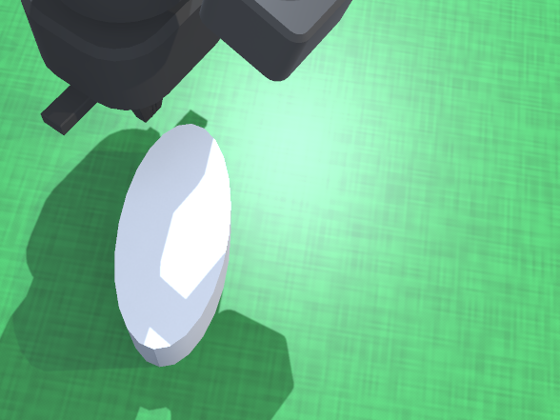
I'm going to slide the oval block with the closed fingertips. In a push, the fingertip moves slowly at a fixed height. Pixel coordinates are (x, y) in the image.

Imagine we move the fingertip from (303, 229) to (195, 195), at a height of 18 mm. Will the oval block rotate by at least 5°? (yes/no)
yes
